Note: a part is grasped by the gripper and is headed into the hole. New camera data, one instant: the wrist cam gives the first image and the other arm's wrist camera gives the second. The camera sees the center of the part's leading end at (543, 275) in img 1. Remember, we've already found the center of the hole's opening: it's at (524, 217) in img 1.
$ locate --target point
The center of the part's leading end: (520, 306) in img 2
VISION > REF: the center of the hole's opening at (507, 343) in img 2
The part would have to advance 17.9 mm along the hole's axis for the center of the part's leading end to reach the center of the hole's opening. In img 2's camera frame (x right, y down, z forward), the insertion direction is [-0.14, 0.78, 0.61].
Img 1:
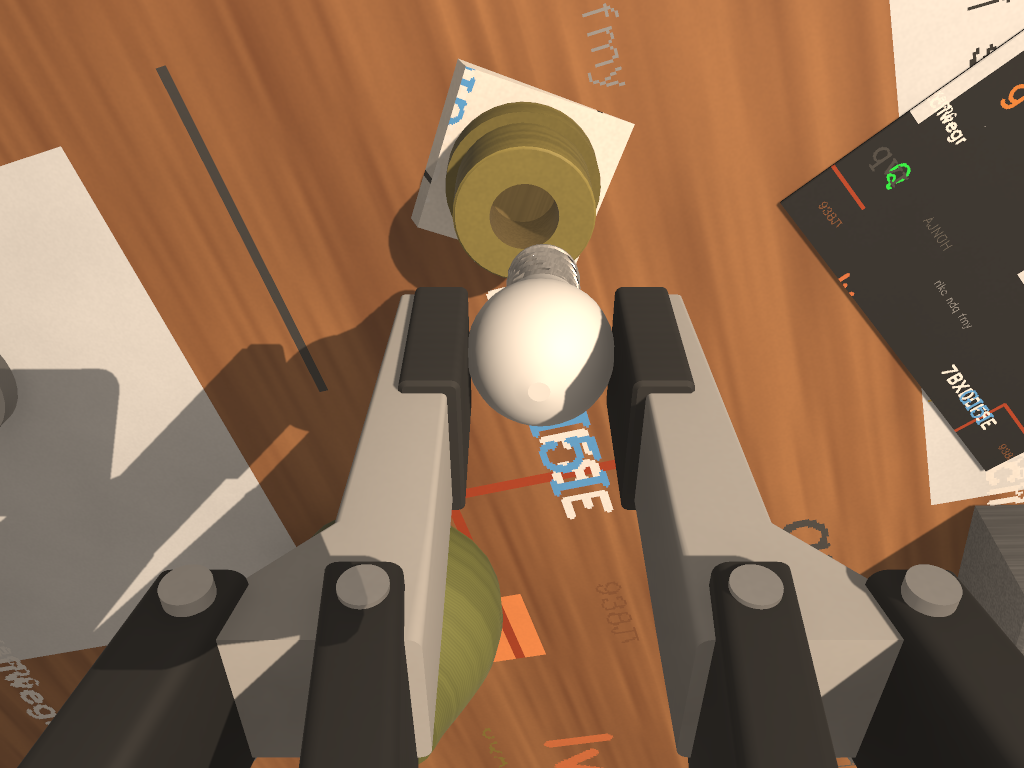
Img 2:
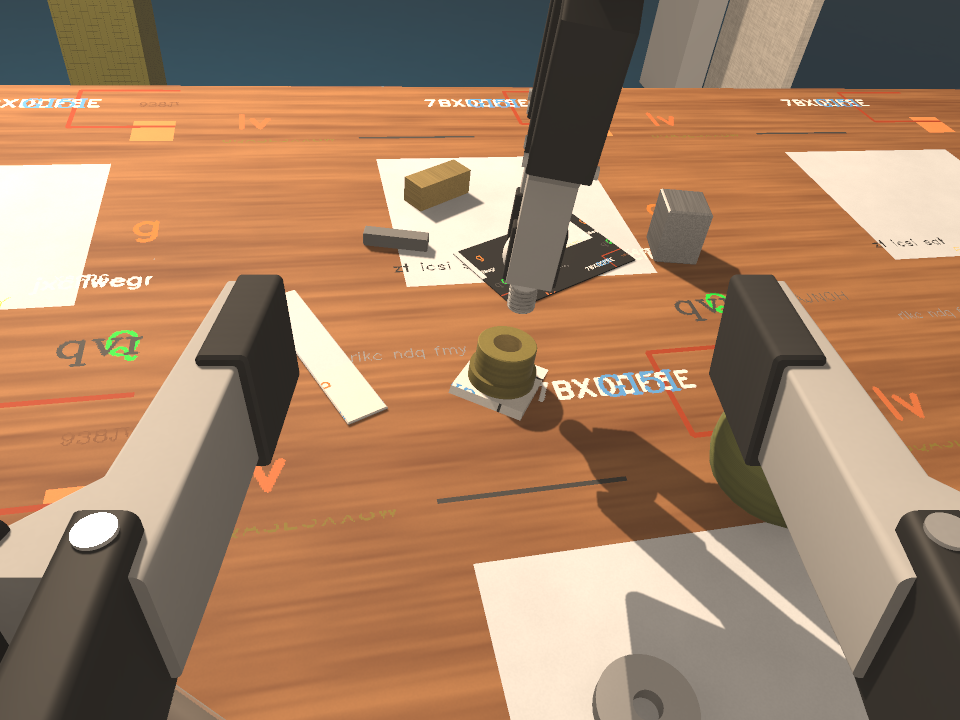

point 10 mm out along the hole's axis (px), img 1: (525, 241)
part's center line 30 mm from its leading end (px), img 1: (539, 370)
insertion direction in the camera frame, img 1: [-0.01, -0.57, 0.82]
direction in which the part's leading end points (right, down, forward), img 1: [0.05, -0.53, 0.84]
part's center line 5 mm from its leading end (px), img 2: (522, 296)
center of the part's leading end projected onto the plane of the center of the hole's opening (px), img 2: (513, 340)
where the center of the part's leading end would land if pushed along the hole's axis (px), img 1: (539, 229)
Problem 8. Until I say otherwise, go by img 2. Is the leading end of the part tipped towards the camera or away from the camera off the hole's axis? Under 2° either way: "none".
away
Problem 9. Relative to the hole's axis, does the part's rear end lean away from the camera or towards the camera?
towards
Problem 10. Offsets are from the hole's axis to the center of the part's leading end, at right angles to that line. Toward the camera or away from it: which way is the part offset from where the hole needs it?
Away
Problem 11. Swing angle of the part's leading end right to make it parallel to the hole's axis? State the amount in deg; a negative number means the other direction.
-2
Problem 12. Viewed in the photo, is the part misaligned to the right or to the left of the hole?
Right
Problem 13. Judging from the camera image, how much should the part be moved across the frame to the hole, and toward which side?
2.3 mm toward the left
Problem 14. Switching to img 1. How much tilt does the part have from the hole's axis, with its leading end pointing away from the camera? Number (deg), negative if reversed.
+3
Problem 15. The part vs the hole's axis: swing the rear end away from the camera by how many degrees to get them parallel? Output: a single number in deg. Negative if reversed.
+3
